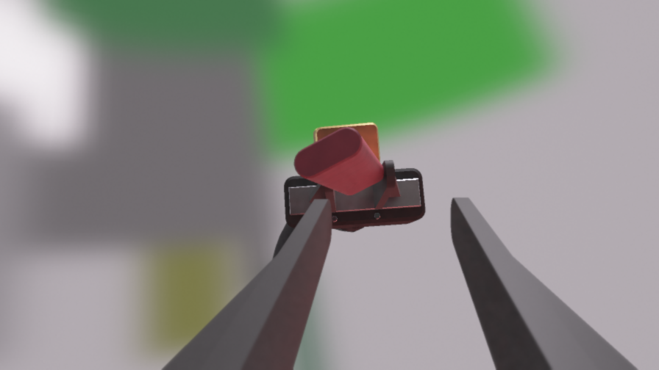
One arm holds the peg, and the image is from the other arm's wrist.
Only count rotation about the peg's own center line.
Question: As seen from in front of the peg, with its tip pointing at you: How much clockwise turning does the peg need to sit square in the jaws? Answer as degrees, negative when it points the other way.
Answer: 22
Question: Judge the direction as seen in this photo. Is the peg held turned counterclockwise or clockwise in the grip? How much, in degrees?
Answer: Counterclockwise, 22°
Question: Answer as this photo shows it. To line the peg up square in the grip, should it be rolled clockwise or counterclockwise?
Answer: Clockwise
